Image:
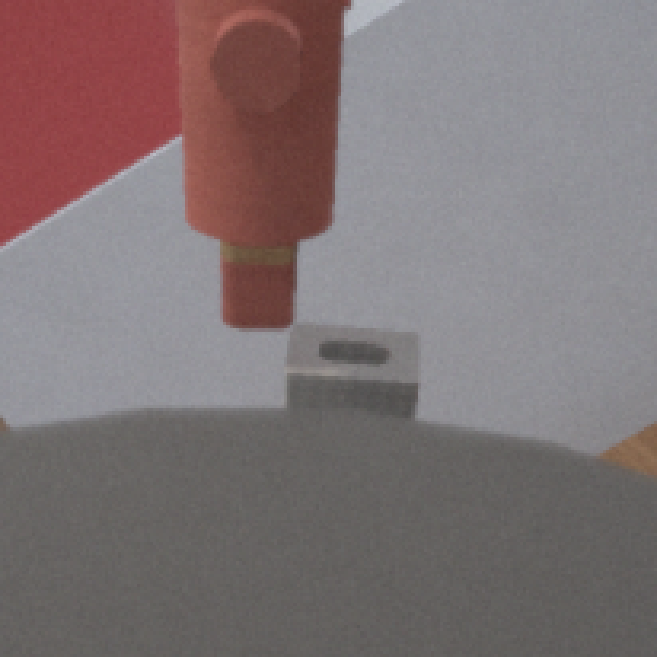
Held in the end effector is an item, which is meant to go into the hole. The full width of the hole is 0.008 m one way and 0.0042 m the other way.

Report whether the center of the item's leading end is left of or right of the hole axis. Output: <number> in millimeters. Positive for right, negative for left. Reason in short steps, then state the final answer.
Leading end at (258, 320), hole at (353, 351)
Gap along the axis ≈ 2.5 mm
Pushed straight in, it lands at (257, 341)
Its miss has a component of 96.4 px left
Scale that way ≈ 9.3 px/mm
Offset = 96.4 / 9.3 = 10.4 mm
Final answer: -10.4

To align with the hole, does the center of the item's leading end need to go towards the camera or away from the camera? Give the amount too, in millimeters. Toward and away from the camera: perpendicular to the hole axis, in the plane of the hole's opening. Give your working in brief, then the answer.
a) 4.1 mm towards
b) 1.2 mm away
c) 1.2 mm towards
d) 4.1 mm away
Leading end at (258, 320), hole at (353, 351)
Gap along the axis ≈ 2.5 mm
Pushed straight in, it lands at (257, 341)
Its miss has a component of 5.6 px away from the camera
Scale that way ≈ 4.81 px/mm
Offset = 5.6 / 4.81 = 1.2 mm
Final answer: c

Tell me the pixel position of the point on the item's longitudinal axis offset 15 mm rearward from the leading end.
(259, 185)

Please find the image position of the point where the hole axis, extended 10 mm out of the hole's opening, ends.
(361, 267)

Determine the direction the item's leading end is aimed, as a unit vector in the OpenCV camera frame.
[-0.05, 0.80, 0.60]

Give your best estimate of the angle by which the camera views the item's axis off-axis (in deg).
60

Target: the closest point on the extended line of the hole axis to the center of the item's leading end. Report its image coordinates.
(355, 331)
